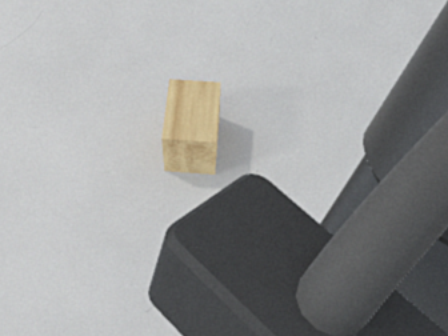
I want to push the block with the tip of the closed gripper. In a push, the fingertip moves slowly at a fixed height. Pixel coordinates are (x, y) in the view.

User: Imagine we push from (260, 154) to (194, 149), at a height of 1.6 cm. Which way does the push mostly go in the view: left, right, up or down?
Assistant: left

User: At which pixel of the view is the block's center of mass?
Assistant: (192, 127)

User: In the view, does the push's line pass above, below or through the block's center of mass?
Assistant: Below it

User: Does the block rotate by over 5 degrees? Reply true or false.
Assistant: true
